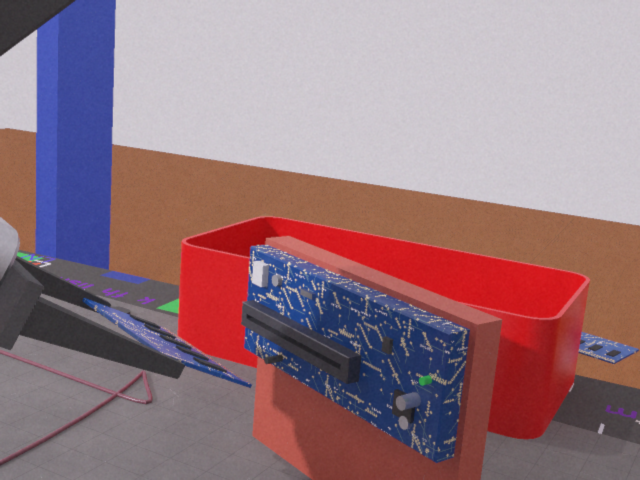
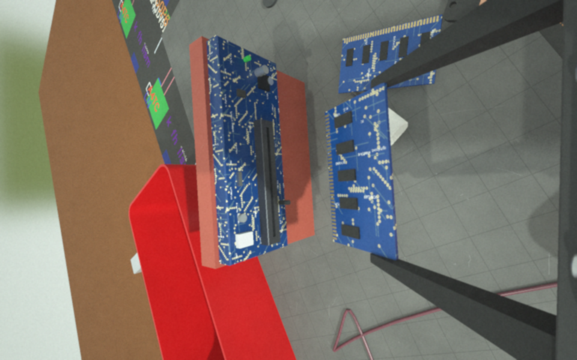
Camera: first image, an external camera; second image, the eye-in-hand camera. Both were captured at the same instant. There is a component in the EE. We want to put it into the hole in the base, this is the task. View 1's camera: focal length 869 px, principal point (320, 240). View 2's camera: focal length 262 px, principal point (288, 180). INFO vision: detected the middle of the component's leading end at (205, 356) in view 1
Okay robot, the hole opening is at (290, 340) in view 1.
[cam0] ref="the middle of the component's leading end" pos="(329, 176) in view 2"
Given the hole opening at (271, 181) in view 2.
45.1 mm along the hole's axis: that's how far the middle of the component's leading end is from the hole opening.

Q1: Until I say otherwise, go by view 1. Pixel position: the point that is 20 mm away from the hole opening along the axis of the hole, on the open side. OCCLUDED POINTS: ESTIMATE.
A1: (253, 346)
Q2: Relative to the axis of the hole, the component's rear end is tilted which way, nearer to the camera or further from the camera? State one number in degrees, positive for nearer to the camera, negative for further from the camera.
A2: 11
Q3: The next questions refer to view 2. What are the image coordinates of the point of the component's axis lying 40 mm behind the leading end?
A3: (382, 171)
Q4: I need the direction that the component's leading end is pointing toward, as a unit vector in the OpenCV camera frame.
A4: [-0.42, 0.04, 0.91]
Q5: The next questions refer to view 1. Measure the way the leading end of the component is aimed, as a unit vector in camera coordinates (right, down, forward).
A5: [0.67, 0.36, 0.65]
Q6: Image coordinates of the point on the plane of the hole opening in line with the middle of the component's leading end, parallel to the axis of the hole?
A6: (290, 340)
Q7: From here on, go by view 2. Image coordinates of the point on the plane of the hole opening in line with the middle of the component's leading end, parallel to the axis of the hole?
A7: (271, 181)
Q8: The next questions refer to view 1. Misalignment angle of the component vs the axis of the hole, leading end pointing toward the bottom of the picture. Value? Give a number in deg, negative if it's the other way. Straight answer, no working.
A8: 24
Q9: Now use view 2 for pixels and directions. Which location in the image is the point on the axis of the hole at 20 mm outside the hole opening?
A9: (294, 179)
